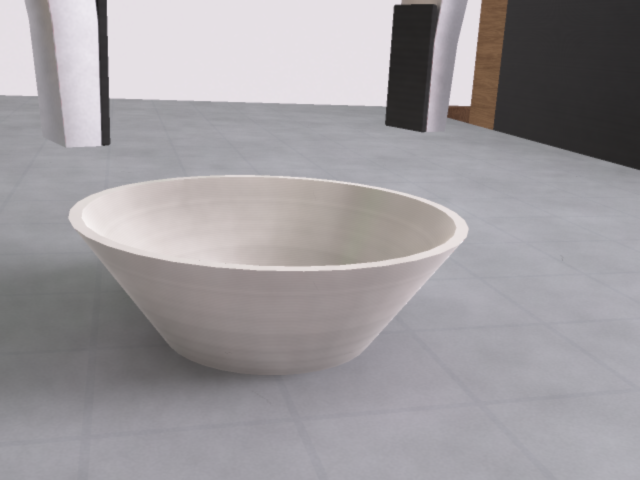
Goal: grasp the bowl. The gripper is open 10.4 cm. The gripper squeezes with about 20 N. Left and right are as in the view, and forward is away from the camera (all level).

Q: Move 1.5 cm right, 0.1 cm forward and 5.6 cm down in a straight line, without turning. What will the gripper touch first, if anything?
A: The bowl
